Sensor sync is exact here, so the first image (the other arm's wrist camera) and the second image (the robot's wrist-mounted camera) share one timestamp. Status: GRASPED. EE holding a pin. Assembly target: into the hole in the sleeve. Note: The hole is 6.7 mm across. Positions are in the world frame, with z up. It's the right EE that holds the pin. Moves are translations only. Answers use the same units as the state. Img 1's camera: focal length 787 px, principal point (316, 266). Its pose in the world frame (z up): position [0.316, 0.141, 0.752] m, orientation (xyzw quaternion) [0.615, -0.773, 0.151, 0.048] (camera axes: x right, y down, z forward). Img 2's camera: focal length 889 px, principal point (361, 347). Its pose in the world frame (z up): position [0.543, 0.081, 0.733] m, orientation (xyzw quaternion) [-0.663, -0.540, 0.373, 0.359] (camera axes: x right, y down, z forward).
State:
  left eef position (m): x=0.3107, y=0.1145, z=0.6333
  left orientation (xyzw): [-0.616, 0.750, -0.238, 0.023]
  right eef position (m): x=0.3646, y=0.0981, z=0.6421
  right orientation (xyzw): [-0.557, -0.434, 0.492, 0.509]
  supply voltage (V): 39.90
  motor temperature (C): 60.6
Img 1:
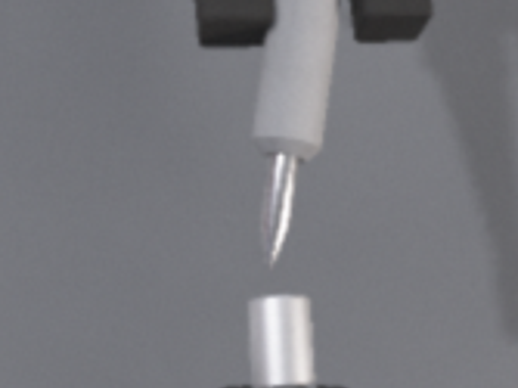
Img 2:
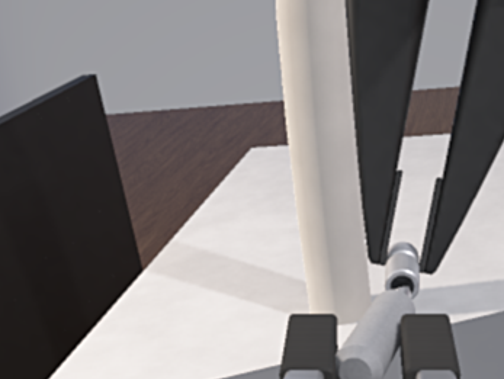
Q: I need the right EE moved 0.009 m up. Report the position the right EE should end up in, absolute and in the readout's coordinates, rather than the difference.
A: x=0.3646, y=0.0981, z=0.6511
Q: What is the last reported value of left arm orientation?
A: [-0.616, 0.750, -0.238, 0.023]
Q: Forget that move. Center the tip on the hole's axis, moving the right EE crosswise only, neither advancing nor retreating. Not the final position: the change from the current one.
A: x=-0.0003, y=-0.0016, z=-0.0013
